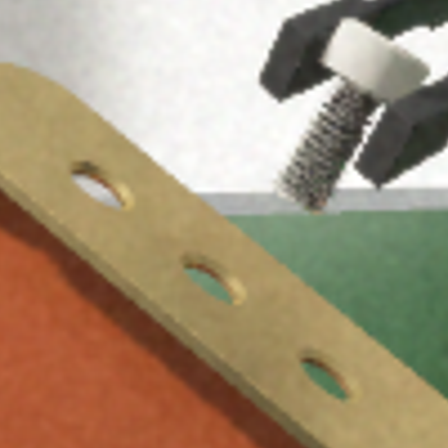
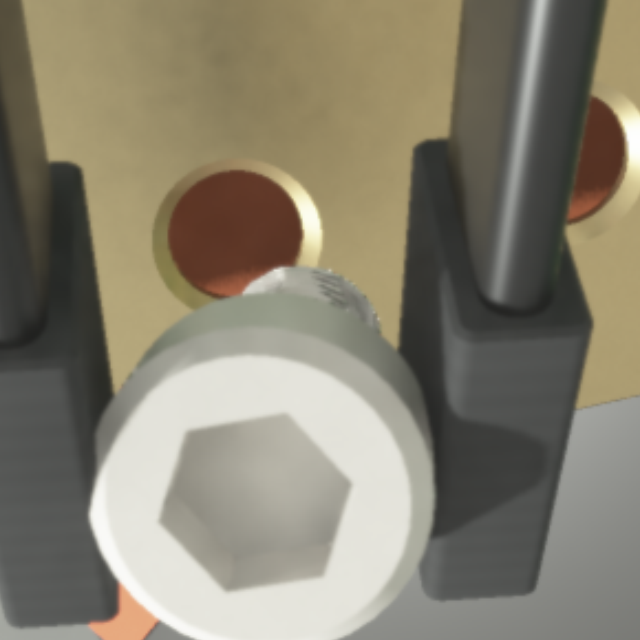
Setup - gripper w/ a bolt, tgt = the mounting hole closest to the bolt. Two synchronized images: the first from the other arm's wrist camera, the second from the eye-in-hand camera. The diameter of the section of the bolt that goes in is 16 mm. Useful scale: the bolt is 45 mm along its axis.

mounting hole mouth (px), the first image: (214, 277)
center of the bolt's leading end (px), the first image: (296, 200)
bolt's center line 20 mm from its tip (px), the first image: (337, 131)
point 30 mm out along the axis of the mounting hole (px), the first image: (278, 190)
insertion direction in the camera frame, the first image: [-0.54, 0.74, 0.39]
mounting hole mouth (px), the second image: (236, 241)
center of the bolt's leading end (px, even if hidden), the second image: (305, 341)
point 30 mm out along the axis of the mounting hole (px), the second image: (248, 335)
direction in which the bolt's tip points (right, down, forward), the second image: [0.12, -0.32, 0.94]
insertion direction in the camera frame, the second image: [-0.04, -0.44, 0.90]
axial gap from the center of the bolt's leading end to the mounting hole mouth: 31.4 mm
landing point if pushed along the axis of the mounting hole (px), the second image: (283, 242)
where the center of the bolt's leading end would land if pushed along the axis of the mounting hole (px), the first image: (227, 292)
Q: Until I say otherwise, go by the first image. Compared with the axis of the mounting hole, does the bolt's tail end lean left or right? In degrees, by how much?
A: left, 6°
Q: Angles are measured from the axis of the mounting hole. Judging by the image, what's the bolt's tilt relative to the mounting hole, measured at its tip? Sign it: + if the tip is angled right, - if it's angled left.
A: 6°
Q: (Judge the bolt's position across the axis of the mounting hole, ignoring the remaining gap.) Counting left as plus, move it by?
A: 5.2 mm
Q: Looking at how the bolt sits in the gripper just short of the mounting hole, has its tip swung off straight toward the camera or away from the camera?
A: Its tip has swung 10° toward the camera.
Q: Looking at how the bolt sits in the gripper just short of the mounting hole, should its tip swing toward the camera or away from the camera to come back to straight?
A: Its tip should swing 10° away from the camera.
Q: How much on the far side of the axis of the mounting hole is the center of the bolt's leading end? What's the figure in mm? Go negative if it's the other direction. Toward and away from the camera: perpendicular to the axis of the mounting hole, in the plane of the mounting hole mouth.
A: -2.2
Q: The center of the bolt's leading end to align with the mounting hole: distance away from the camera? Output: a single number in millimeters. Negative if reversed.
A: 2.2
